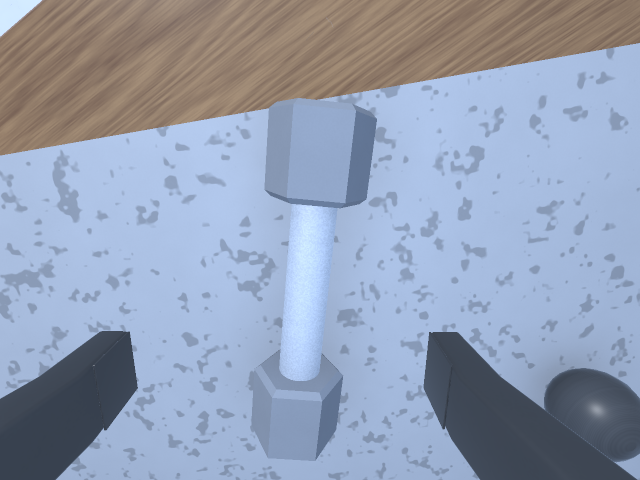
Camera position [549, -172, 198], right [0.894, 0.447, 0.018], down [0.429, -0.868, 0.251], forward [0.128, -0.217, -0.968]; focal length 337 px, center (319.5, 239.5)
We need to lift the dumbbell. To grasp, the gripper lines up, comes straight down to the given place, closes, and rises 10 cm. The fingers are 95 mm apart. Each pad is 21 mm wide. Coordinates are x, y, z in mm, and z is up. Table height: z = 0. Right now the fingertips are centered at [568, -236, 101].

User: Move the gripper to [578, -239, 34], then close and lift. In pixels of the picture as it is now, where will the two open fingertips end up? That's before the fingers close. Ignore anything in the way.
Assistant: [215, 296] and [397, 296]

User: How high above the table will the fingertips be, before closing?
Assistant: 34 mm

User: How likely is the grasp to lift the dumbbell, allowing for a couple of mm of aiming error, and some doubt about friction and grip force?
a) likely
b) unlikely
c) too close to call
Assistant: b

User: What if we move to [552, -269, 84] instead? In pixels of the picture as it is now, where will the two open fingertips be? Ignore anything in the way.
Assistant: [86, 386] and [332, 385]

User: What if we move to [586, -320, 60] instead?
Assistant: [153, 459] and [343, 458]

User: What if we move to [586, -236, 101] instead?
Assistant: [184, 380] and [470, 380]

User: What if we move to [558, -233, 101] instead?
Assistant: [105, 340] and [403, 341]
